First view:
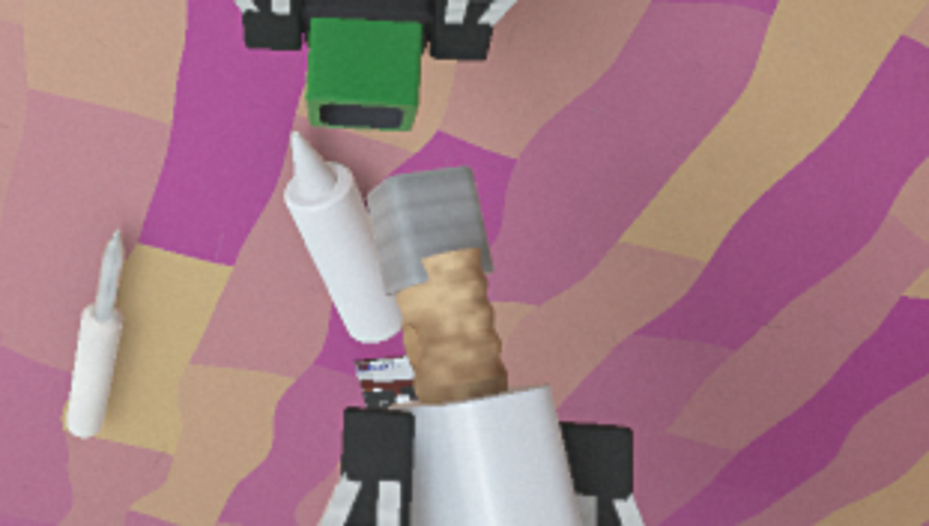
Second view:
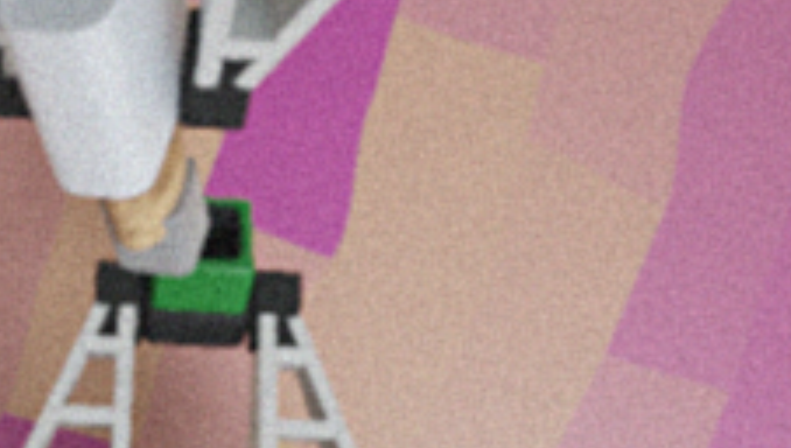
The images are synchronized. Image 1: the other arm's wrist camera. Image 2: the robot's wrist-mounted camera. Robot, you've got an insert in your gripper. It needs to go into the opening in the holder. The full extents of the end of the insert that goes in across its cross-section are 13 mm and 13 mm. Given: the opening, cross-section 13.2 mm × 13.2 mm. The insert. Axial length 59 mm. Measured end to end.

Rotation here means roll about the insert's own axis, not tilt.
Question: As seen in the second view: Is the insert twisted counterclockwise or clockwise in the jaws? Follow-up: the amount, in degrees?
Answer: 15° clockwise
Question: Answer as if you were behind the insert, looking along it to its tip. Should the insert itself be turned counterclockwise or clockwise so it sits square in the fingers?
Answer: counterclockwise
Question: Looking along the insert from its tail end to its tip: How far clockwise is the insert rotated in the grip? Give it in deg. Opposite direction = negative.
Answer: 15
